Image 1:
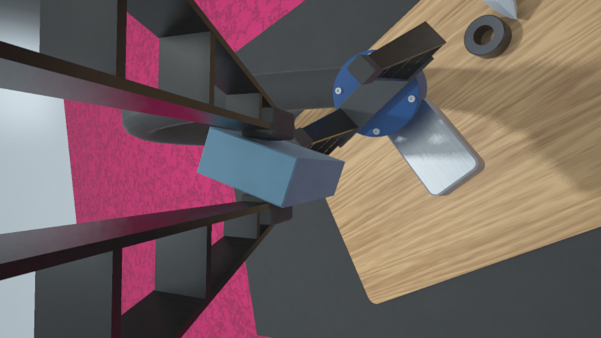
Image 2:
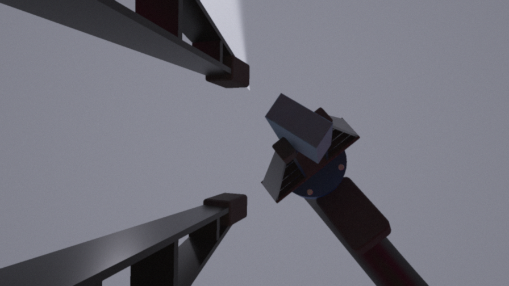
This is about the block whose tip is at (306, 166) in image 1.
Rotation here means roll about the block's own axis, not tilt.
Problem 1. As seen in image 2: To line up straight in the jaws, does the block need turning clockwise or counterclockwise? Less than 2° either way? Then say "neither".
Clockwise
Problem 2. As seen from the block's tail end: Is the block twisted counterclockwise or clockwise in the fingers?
Clockwise
